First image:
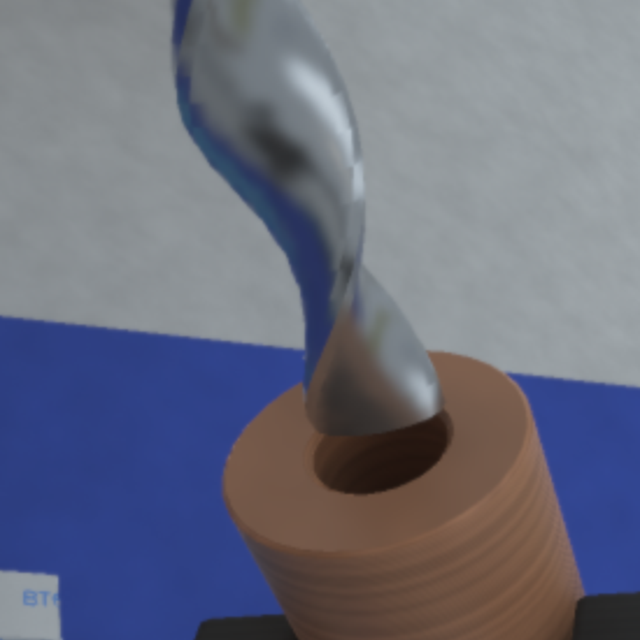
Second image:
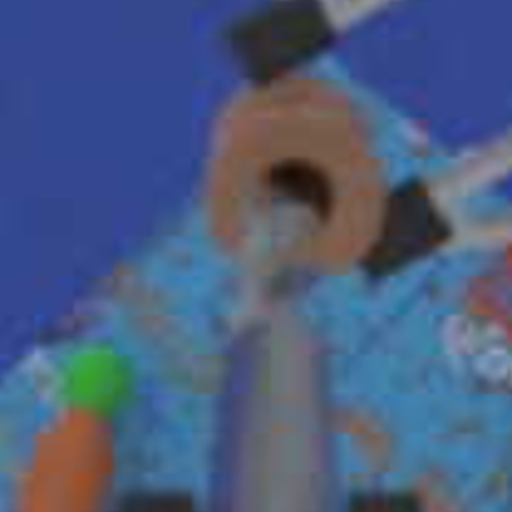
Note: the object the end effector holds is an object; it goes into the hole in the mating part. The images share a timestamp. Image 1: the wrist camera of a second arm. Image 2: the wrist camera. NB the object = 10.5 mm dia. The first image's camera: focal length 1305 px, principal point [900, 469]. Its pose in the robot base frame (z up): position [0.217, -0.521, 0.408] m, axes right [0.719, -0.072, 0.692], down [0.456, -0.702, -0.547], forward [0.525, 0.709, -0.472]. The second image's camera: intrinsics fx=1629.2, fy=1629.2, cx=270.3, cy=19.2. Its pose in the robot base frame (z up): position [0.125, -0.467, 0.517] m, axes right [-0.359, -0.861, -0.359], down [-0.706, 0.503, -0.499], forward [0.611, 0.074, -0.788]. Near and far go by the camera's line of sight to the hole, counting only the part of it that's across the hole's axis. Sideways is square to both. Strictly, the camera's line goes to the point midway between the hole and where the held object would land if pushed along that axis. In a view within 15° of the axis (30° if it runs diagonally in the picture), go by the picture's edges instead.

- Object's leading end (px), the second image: [280, 210]
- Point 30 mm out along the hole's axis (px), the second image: [298, 265]
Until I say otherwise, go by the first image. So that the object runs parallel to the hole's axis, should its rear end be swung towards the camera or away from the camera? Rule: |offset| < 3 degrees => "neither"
neither
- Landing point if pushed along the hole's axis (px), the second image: [280, 208]
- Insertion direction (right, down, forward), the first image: [0.02, 0.71, 0.70]
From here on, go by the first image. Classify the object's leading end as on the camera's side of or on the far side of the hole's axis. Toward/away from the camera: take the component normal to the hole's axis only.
Far side
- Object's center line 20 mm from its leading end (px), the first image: [304, 207]
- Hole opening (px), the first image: [379, 443]
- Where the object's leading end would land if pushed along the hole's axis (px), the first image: [384, 424]
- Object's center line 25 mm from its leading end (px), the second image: [279, 260]
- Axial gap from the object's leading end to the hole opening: 1 mm
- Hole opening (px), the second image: [294, 200]
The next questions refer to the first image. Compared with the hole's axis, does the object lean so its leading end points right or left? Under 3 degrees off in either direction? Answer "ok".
ok
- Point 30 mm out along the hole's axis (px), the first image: [241, 111]
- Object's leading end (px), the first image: [380, 414]
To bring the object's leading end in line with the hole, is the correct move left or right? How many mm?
1 mm left
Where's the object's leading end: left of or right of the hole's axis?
Right
